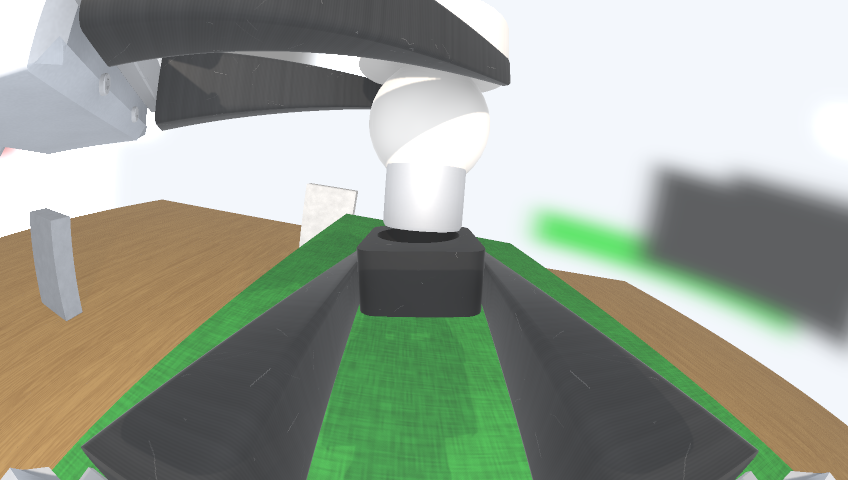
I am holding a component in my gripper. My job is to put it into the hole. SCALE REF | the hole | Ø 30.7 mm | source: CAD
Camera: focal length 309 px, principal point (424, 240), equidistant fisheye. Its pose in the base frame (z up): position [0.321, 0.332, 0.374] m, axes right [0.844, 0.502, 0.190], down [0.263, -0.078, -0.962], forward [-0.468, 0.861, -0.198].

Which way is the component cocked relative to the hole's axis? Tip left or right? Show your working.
Tip at (422, 226)
50 mm back along its center line: (431, 97)
If it were straight, that would be at (423, 95)
The difference has a component of 8.3 px right
At about 2.65 px/mm, that's 8.3 / 2.65 = 3.1 mm
Its back end leans asin(3.1 / 50) = 4° that way, so its tip points left
Answer: left

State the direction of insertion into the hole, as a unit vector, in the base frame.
[0.15, 0.10, -0.98]

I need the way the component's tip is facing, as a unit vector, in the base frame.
[0.13, 0.02, -0.99]

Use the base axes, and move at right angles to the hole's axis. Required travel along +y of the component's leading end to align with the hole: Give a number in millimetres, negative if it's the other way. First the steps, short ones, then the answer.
Move right ≈ -1.4 mm, along [0.84, 0.51, 0.18]
Move to the far side ≈ -2.4 mm, along [-0.52, 0.85, 0.00]
y: -1.4 × 0.51 + -2.4 × 0.85 = -2.8 mm
Answer: -2.8

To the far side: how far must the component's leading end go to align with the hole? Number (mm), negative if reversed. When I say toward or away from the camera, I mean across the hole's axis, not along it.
-2.4

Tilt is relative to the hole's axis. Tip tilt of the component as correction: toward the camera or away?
As correction, the tip should be tilted 3° away from the camera.

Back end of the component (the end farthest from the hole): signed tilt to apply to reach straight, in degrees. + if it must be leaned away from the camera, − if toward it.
-3°
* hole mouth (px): (418, 234)
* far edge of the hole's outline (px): (418, 227)
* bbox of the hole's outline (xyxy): [377, 227, 459, 243]
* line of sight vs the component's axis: 84°
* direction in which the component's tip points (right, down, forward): [-0.07, 0.99, 0.15]
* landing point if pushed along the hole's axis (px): (422, 233)
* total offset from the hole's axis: 2.8 mm
